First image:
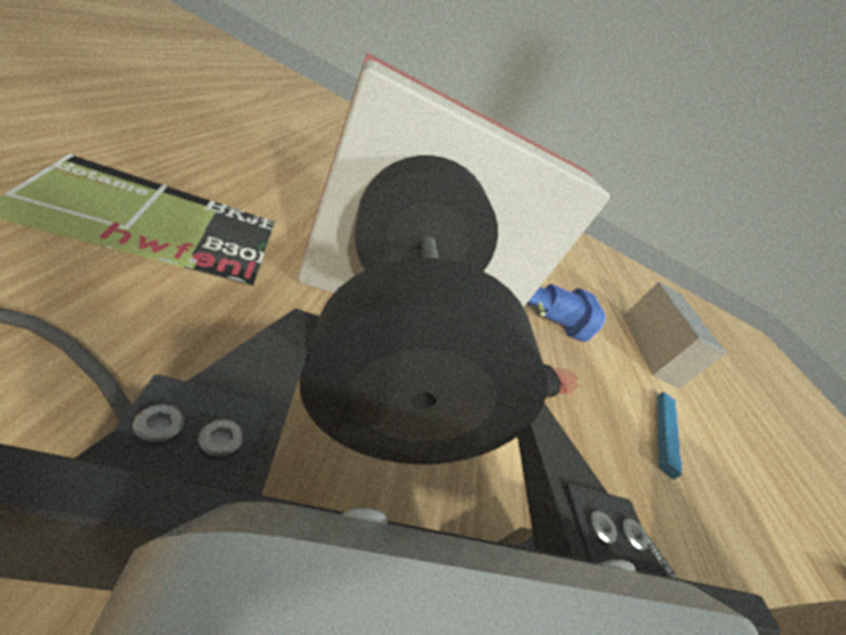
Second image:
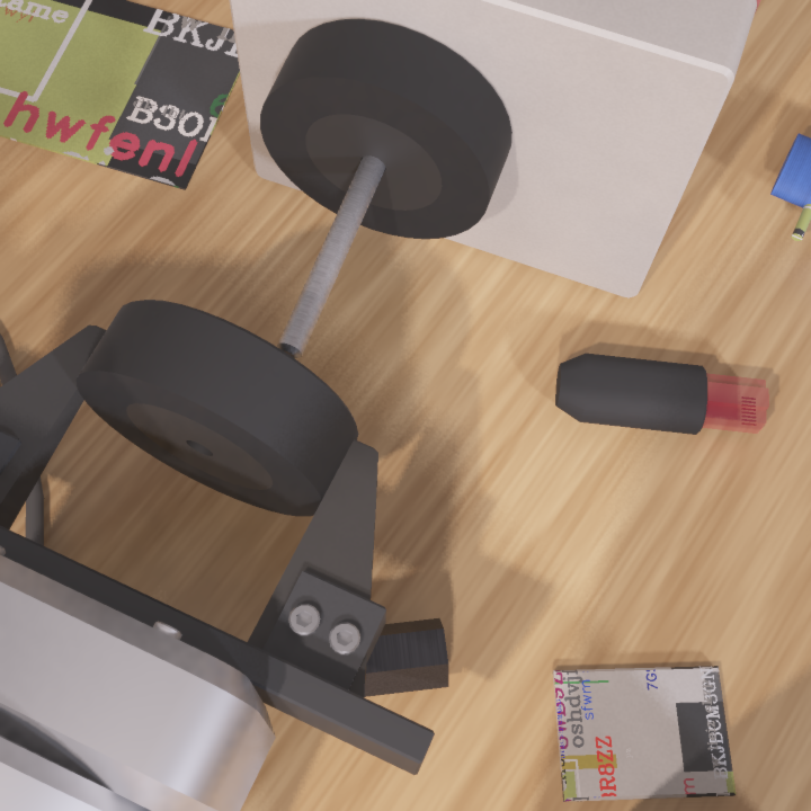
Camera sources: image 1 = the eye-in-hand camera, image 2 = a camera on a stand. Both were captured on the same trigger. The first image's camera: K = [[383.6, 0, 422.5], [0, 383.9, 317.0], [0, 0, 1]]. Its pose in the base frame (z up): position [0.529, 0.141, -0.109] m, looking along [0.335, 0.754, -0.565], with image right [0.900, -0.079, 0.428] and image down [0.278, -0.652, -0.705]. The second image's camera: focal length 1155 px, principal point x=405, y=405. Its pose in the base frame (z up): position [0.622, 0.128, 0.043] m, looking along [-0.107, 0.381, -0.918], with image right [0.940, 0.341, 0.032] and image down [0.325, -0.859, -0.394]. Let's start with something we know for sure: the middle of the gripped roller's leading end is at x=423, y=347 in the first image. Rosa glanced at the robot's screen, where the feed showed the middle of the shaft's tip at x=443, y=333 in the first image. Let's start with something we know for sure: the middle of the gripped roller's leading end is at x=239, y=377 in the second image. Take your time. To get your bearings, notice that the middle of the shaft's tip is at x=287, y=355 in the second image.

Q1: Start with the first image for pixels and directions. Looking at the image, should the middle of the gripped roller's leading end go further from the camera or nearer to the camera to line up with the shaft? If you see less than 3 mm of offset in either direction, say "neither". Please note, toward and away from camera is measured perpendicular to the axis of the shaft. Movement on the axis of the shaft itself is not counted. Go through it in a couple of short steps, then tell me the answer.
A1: The first image: leading end at x=423, y=347, shaft at x=443, y=333
The second image: leading end at x=239, y=377, shaft at x=287, y=355
Let g be the gap along the axis, d the offset away from the first image's camera, and s the offset to the right in the first image
s ≈ -5.7 mm
In the first image it looks 2.6 mm out along the axis: 0.69 g + 0.72 d + 0.03 s = 2.6
In the second image it looks -6.9 mm across the axis (right is positive): 0.72 d + 0.7 s = -6.9
Solving: g = 8.2 mm, d = -4.0 mm
So: Further

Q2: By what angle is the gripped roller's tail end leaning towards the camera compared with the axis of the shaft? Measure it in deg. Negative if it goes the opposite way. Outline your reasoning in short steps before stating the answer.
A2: Leading end at x=423, y=347
10 mm back along its center line: x=423, y=377
If it were straight, that would be at x=426, y=378
The difference has a component of 0.8 px nearer to the camera
At about 2.78 px/mm, that's 0.8 / 2.78 = 0.3 mm
Its tail end leans asin(0.3 / 10) = 2° that way, so its leading end points further from the camera
So: 2

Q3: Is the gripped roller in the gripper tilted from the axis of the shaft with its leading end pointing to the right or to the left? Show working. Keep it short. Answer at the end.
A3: Leading end at x=423, y=347
10 mm back along its center line: x=423, y=377
If it were straight, that would be at x=426, y=378
The difference has a component of 3.3 px to the left
At about 4.26 px/mm, that's 3.3 / 4.26 = 0.8 mm
Its tail end leans asin(0.8 / 10) = 5° that way, so its leading end points to the right
So: Right
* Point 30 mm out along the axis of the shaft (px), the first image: x=459, y=428
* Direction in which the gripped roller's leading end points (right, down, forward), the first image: [0.00, -0.64, 0.77]
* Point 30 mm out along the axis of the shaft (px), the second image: x=228, y=485
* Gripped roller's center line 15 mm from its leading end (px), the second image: x=203, y=440
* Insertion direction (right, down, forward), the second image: [0.34, -0.86, 0.38]
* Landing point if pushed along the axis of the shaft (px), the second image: x=255, y=343
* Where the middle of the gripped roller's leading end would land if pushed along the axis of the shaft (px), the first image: x=421, y=326
